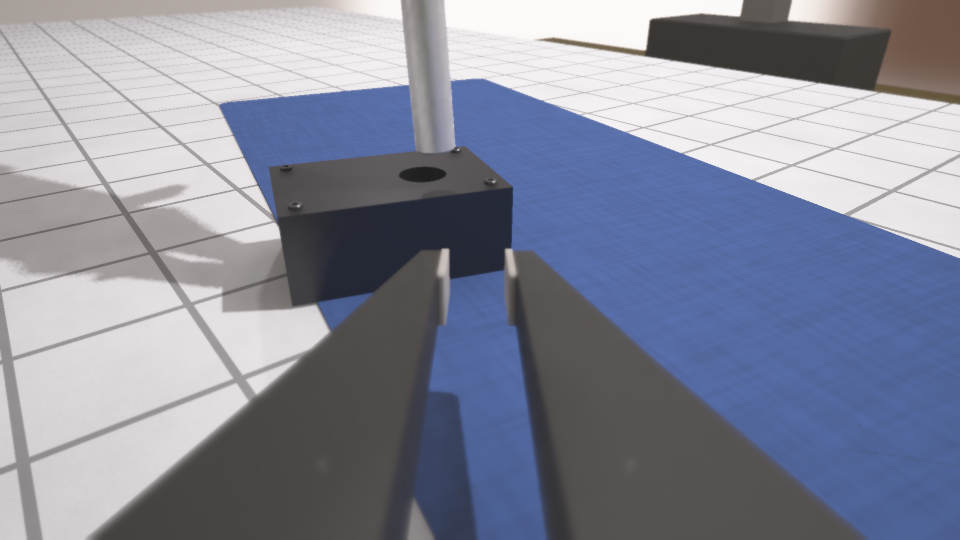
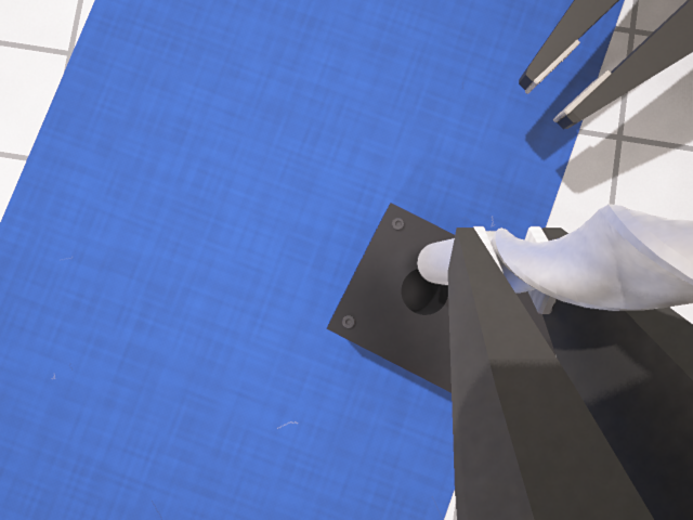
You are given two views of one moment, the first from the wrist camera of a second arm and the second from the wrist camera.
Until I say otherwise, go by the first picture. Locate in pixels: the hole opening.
(422, 174)
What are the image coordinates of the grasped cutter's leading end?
(435, 151)
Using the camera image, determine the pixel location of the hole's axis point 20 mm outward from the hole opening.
(419, 113)
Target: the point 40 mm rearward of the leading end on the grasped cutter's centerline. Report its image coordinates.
(423, 13)
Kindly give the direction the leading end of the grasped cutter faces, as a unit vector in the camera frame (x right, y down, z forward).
[0.05, 0.89, 0.46]
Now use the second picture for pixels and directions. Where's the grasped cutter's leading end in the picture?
(436, 263)
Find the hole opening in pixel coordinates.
(424, 291)
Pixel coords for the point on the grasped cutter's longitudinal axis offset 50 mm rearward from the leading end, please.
(499, 261)
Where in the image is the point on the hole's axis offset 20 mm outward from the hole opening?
(438, 292)
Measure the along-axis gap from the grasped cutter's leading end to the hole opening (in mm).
10 mm
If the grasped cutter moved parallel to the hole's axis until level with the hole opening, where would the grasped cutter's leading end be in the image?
(430, 264)
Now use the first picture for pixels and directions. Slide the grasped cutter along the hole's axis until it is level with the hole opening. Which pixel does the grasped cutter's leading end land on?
(436, 181)
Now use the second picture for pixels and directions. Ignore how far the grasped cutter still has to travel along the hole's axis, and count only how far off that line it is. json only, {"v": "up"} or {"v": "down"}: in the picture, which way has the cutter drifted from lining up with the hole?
{"v": "up"}
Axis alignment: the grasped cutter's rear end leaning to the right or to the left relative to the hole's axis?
right
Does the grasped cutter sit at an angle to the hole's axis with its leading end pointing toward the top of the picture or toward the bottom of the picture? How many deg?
up, 3 degrees
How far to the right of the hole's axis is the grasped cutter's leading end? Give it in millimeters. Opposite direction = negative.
2
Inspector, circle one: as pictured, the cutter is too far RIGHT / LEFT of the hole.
Right
